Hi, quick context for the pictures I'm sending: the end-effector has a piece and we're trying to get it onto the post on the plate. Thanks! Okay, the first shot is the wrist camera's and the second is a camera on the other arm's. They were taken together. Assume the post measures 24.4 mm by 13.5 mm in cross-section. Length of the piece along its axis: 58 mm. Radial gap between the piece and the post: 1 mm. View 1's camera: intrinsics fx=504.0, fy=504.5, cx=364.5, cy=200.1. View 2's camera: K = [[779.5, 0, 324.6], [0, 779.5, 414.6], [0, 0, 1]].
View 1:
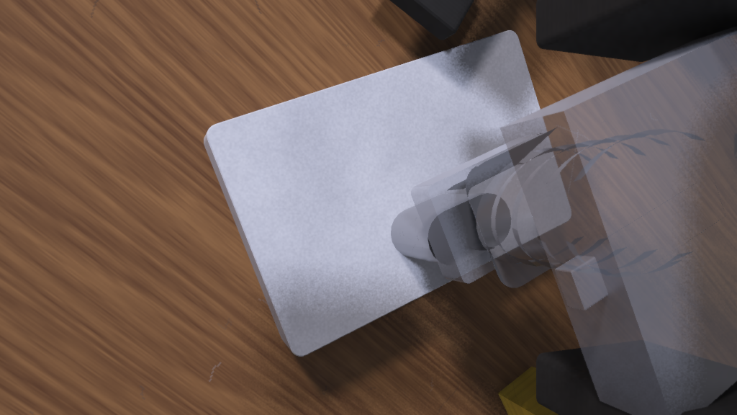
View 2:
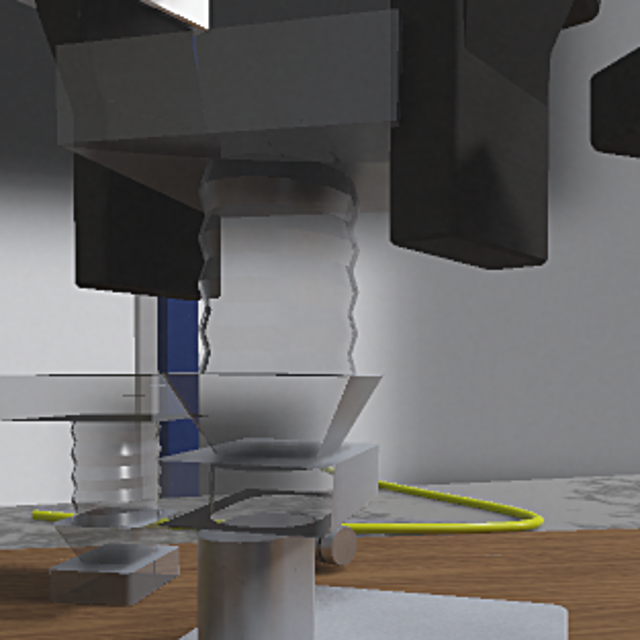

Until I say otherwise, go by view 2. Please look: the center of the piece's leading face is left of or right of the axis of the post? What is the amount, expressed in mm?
3.1 mm right
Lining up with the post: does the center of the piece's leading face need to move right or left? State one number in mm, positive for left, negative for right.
+3.1
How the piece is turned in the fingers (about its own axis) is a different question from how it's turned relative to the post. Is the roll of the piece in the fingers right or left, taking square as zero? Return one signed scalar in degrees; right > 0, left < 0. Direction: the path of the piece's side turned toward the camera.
+23
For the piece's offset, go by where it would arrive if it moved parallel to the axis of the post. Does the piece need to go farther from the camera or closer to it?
Farther from the camera, by 4.8 mm.
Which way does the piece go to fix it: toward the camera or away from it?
Away from the camera, 4.8 mm.
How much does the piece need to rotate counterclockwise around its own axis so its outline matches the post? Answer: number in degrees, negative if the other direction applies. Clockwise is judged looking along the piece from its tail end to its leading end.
-2
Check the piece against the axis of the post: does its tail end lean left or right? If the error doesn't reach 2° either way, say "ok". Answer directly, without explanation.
ok
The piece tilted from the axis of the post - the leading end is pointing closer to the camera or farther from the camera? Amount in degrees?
1° farther
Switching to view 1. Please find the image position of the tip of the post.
(470, 228)
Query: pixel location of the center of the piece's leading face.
(483, 206)
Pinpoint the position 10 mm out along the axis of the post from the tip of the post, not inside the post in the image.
(495, 231)
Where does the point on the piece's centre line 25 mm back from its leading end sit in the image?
(559, 204)
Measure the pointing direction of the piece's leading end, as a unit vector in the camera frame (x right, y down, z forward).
[-0.37, 0.03, 0.93]
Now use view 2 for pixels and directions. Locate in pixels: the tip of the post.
(258, 526)
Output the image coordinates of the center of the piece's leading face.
(279, 509)
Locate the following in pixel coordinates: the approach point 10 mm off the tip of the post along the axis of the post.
(258, 460)
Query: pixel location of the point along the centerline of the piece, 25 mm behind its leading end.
(281, 336)
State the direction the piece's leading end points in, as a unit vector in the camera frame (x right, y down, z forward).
[-0.02, 1.00, 0.06]
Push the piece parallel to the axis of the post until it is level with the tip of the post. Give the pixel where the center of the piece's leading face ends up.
(279, 532)
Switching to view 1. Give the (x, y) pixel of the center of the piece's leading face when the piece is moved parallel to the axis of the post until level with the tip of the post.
(476, 206)
